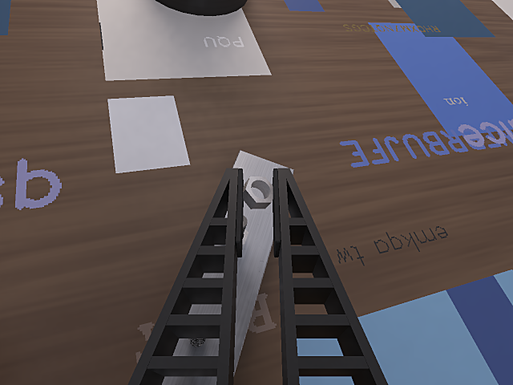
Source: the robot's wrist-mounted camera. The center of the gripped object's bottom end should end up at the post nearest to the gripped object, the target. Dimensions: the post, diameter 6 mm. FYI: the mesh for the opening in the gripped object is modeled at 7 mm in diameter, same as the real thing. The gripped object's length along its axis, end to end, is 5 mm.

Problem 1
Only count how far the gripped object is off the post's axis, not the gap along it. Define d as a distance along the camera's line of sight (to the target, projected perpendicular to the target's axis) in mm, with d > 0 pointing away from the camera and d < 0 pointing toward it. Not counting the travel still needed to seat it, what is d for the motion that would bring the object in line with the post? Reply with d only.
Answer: -1
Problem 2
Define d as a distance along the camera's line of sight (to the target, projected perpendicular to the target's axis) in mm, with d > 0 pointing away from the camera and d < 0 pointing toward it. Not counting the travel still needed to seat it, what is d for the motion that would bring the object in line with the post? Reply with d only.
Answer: -1
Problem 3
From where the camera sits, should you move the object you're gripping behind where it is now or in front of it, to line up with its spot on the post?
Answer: In front
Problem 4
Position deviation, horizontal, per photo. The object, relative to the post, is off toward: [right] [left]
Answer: Right
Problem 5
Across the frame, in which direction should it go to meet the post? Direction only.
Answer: left
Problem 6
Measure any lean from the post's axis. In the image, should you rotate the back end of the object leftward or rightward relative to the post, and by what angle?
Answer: Leftward, 12°
